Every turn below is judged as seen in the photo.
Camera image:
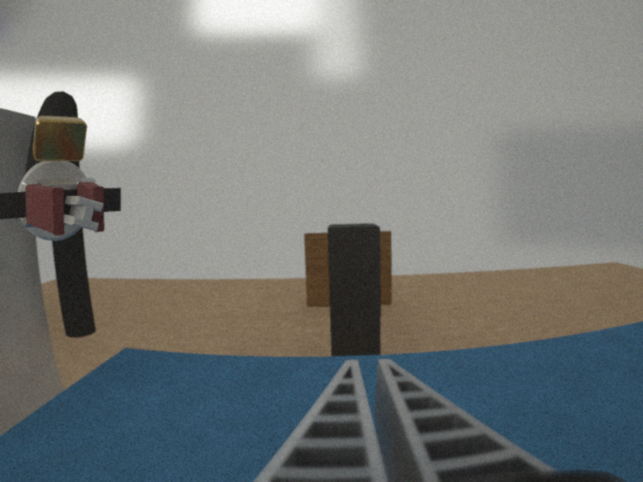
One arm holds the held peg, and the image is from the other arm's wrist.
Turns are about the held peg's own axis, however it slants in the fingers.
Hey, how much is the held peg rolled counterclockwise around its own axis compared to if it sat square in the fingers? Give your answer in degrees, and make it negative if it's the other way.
-17

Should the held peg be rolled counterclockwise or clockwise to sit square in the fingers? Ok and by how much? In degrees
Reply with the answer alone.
counterclockwise, 17 degrees
